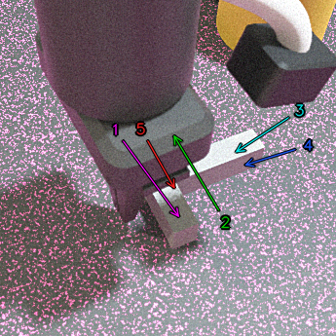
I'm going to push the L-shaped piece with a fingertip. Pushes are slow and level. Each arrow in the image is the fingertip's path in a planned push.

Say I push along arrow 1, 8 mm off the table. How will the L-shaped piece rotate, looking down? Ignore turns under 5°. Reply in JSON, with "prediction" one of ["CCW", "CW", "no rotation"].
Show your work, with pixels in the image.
The push goes from [123, 141] to [178, 216].
In the image, it goes mostly down.
The center of mass is at [194, 180].
The push's line passes left of the center of mass.
Pushing down, left of the center of mass, turns it counterclockwise.
Answer: {"prediction": "CCW"}
